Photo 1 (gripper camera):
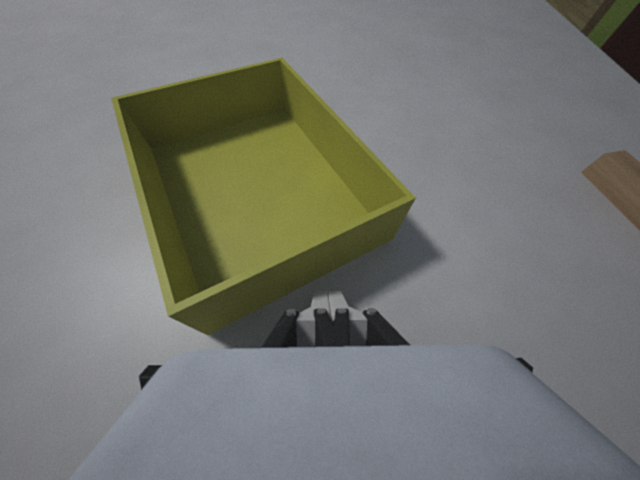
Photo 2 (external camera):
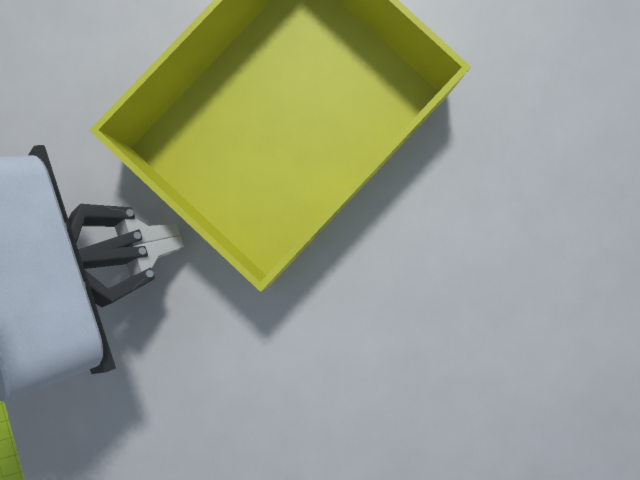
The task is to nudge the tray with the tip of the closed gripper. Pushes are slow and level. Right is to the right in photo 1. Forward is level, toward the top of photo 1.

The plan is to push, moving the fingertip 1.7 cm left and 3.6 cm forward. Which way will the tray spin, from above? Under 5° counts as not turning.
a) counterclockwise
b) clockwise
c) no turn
c

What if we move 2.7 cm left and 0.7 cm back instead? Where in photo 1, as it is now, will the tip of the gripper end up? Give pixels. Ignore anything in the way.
(283, 315)
